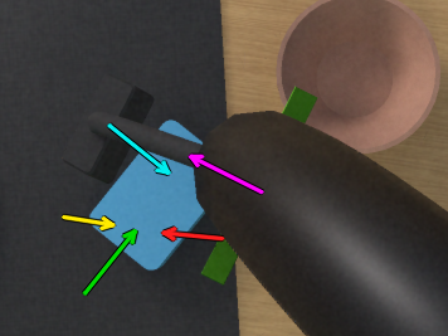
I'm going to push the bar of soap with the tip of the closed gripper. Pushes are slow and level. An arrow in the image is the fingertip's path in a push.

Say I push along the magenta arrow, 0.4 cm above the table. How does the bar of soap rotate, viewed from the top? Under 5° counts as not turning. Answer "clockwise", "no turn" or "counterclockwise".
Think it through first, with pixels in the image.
The push goes from [261, 192] to [190, 156].
In the image, it goes mostly left.
The center of mass is at [163, 195].
The push's line passes above the center of mass.
Pushing left, above the center of mass, turns it counterclockwise.
Answer: counterclockwise
